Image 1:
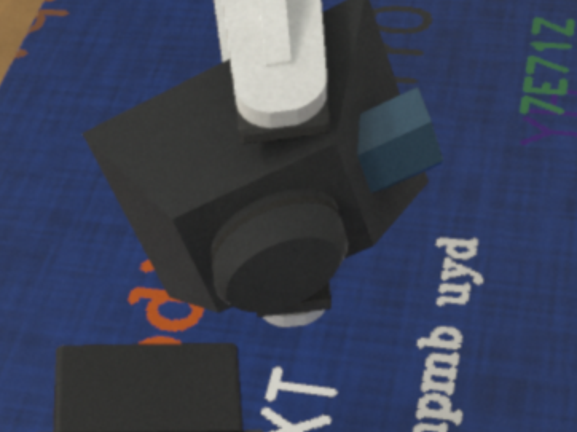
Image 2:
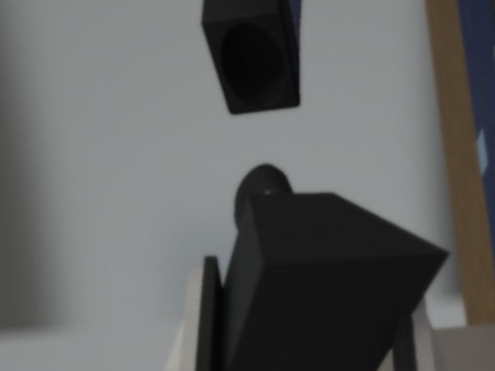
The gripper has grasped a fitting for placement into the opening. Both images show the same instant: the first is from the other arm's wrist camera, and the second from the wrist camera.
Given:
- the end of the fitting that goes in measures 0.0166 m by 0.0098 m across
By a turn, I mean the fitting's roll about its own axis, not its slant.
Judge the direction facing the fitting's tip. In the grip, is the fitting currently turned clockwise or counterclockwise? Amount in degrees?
counterclockwise, 17°
